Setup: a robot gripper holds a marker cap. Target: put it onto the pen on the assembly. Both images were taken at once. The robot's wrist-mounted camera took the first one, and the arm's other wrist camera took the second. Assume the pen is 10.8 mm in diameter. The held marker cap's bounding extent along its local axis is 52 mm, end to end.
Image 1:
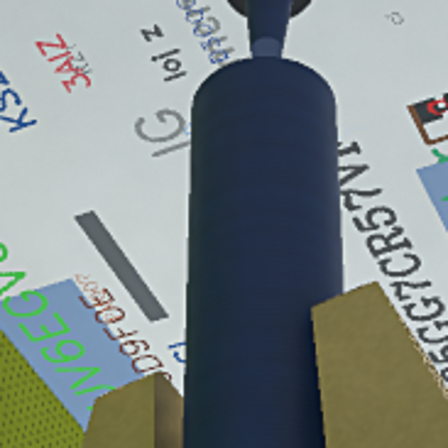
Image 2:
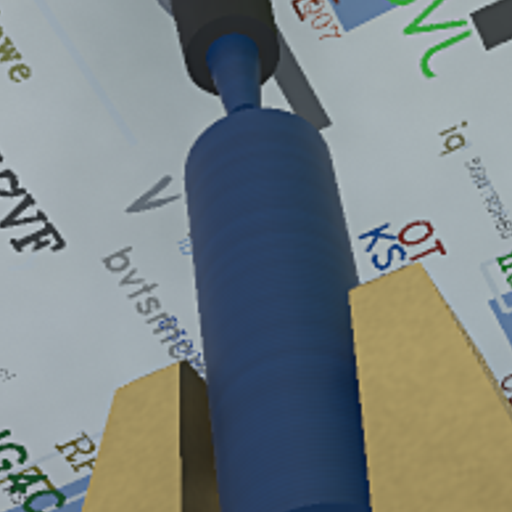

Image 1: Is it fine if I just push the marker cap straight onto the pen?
Not yet. Tilt the marker cap's rear end 2 degrees left and 4 degrees towards the camera, pivoting on its leading end. Then slide it straight on.
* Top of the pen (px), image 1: (266, 50)
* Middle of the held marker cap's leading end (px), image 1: (263, 108)
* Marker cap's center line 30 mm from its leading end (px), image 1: (265, 357)
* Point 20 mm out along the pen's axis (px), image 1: (260, 189)
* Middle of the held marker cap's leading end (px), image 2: (257, 170)
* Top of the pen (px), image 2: (245, 117)
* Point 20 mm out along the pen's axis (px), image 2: (273, 247)
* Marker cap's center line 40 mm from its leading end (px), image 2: (305, 457)
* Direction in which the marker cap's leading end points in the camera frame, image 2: [-0.04, -0.64, 0.77]
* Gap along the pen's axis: 9 mm
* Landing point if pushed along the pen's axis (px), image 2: (246, 117)
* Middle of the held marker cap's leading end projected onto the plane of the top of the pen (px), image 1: (265, 51)

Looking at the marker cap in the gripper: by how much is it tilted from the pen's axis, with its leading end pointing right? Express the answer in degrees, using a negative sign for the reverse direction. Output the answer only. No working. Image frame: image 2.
1
